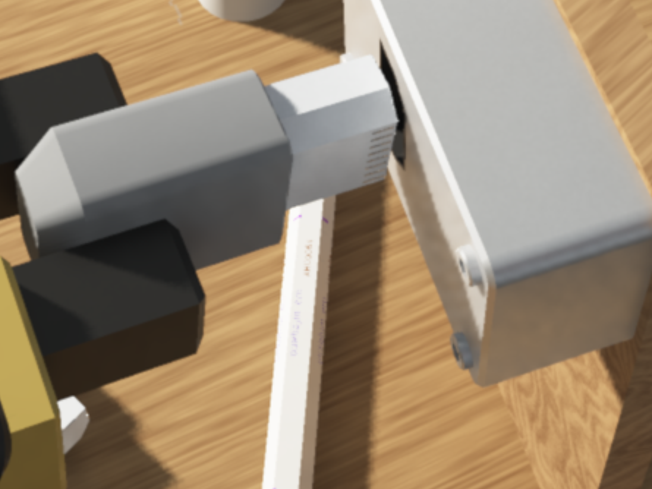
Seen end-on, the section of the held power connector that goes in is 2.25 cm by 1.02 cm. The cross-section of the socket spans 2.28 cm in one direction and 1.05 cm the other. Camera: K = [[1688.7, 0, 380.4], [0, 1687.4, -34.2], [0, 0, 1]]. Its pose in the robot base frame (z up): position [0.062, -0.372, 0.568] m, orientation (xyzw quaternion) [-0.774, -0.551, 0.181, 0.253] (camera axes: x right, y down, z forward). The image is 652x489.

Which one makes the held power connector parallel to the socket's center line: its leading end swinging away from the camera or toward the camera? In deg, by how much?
Toward, 8°

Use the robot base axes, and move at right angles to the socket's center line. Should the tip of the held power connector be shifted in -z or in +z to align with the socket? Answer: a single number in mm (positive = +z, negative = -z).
-1

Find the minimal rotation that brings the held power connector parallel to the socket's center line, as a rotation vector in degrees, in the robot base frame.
[7, 0, -5]

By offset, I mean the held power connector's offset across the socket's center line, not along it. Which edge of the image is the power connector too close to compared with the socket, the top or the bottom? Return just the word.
bottom

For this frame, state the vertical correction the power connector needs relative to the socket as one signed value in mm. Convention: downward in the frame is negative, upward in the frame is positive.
+1 mm

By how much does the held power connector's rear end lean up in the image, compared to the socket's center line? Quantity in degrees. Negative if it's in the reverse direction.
-1

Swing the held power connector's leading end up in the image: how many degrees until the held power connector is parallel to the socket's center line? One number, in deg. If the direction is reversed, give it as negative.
-1

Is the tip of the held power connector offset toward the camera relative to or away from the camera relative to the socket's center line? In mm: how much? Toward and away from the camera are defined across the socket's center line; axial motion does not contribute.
Toward, 1 mm

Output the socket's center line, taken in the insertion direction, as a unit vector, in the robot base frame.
[0.00, 1.00, 0.00]

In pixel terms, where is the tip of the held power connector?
[378, 123]

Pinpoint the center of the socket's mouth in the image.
[392, 112]

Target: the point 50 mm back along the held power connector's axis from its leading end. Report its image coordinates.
[54, 223]

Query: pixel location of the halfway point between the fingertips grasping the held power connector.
[155, 196]

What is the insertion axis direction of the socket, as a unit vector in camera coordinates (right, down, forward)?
[0.94, -0.26, 0.19]

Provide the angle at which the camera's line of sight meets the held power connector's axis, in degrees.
72°

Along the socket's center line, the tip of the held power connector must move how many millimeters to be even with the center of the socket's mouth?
3 mm

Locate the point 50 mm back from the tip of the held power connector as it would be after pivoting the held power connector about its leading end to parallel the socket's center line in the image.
[51, 221]

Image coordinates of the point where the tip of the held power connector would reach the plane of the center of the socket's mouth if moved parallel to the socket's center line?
[396, 118]
